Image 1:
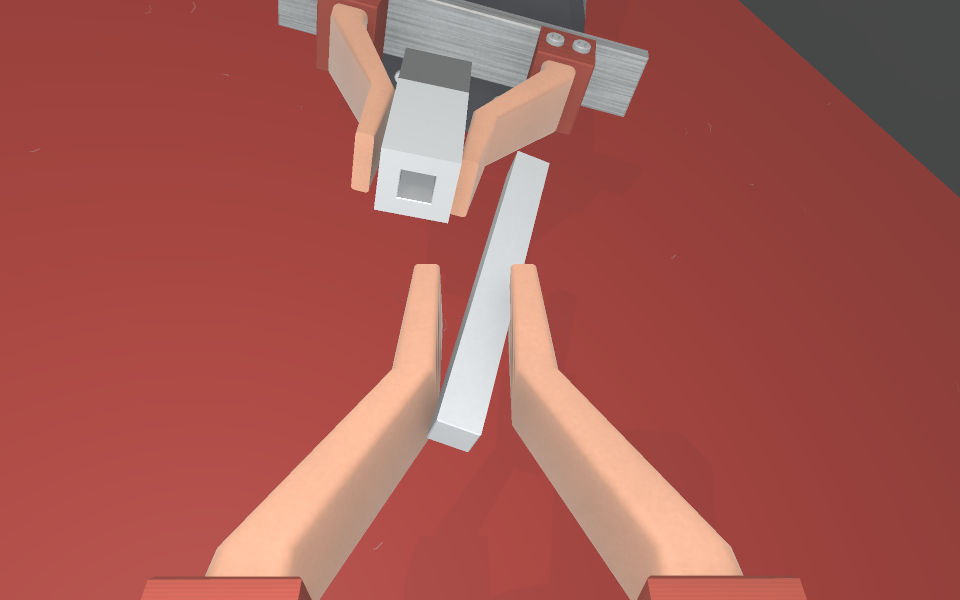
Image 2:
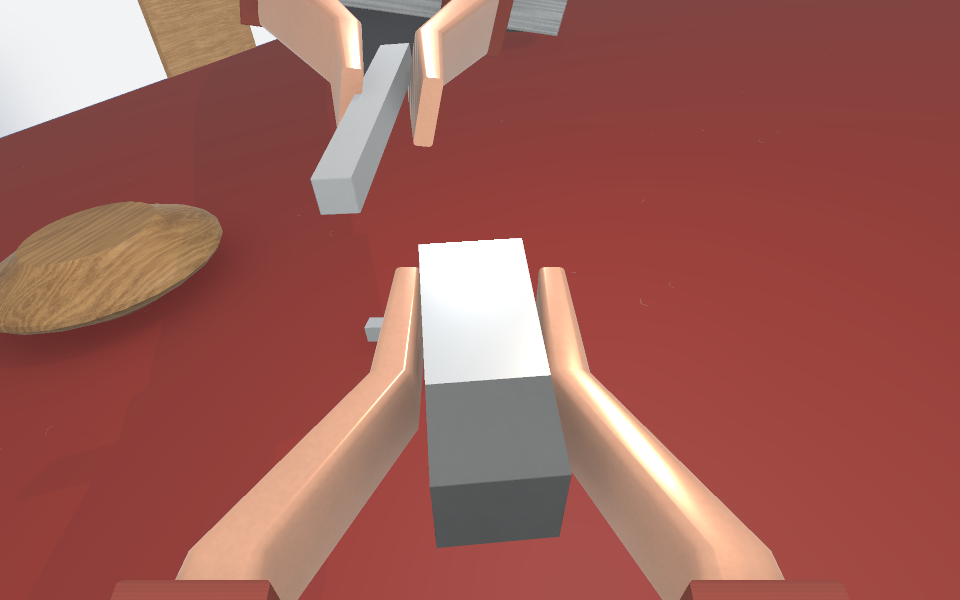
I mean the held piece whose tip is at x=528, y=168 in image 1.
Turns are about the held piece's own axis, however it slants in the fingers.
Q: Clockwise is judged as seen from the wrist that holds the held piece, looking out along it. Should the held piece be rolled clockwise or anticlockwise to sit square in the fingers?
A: Anticlockwise

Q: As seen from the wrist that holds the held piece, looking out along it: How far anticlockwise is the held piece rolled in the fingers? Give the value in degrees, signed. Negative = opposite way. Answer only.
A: -16.4

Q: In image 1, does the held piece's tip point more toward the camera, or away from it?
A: Away

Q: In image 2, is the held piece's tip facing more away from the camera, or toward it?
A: Toward
